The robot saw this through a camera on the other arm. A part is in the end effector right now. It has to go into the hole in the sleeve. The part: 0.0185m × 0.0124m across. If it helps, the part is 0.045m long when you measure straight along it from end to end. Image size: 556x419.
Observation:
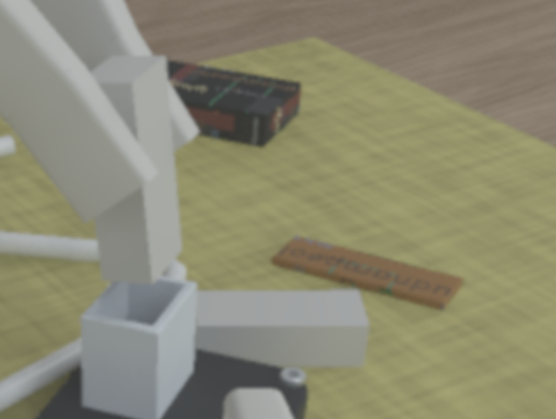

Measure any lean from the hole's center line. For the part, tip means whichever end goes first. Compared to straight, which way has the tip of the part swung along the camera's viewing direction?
Toward the camera

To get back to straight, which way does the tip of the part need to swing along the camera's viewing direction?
Away from the camera

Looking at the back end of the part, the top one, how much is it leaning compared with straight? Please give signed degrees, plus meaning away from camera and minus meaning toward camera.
+4°

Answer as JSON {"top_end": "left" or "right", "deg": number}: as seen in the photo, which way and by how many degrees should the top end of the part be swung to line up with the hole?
{"top_end": "right", "deg": 6}

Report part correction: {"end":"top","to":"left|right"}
{"end":"top","to":"right"}

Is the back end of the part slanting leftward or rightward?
It slants leftward.
